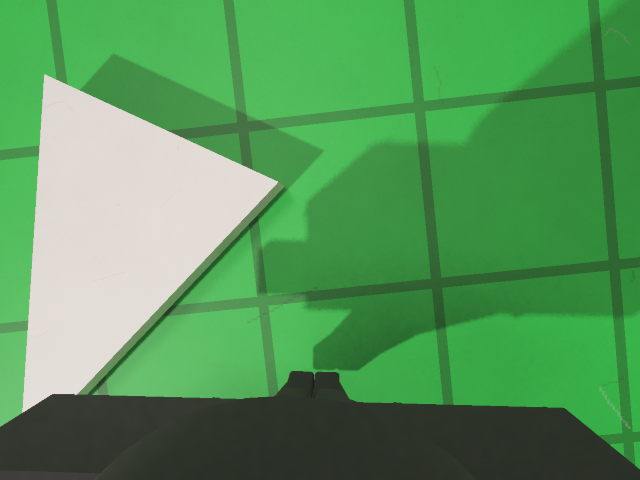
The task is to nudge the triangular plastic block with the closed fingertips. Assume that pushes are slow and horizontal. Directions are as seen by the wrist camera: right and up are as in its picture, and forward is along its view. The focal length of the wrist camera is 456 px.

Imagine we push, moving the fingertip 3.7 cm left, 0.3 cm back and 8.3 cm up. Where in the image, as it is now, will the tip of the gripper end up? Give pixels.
(184, 97)

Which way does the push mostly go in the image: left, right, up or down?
up

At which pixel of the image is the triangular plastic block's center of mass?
(126, 238)

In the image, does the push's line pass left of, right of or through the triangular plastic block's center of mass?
Right of it

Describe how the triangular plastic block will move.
It slides, and turns counterclockwise by about 45° (seen from above).

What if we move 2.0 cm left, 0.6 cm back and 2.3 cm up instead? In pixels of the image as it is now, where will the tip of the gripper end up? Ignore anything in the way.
(242, 307)

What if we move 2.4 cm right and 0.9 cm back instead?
(402, 394)

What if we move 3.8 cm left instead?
(183, 383)
